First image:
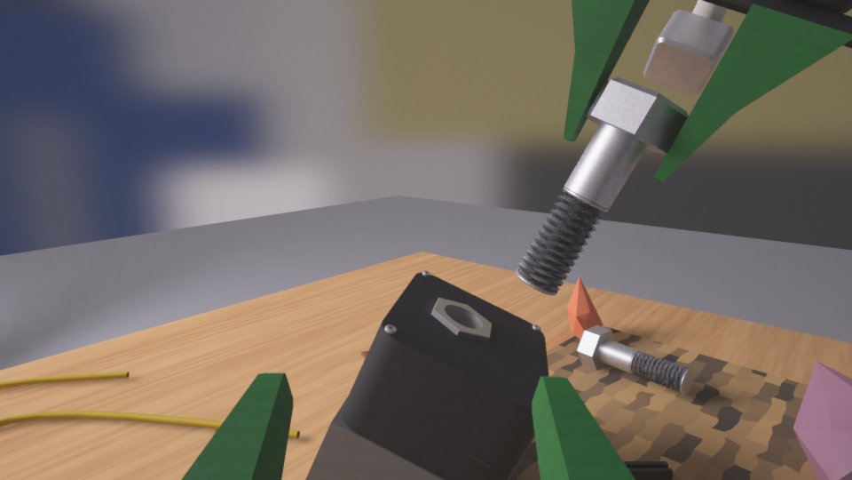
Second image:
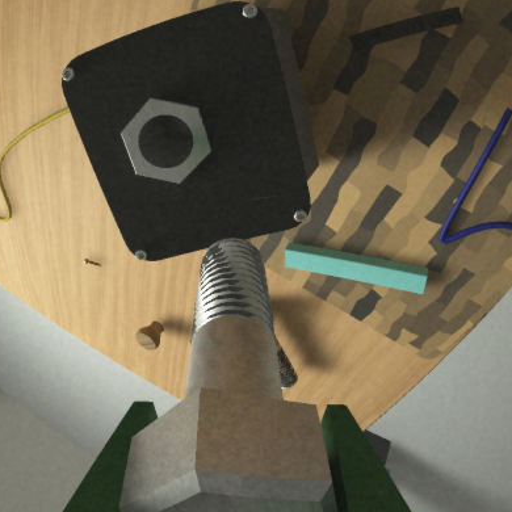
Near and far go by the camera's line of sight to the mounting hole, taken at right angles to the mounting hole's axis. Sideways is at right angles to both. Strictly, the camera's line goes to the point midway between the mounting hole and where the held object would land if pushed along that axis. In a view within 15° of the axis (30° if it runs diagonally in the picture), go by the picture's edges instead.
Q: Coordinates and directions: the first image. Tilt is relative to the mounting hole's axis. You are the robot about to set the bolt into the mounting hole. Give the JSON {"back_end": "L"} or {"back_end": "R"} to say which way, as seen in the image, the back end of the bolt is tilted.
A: {"back_end": "R"}

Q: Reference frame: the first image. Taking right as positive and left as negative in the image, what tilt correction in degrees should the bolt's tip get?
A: 2°

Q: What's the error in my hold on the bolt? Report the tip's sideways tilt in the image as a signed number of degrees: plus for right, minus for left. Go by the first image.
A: -2°

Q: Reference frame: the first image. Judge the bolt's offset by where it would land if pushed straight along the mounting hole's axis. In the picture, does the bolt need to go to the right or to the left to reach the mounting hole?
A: It needs to go to the left.

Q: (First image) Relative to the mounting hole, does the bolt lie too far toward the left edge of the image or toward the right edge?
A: It lies too far toward the right edge.

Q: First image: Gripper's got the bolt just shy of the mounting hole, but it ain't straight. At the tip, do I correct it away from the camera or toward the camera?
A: Away

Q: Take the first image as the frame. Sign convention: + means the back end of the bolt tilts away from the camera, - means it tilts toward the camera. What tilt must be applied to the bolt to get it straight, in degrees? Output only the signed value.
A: -2

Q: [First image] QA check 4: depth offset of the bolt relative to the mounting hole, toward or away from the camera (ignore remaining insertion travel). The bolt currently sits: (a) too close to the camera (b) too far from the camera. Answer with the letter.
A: a

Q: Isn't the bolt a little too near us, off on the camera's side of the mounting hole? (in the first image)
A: Yes
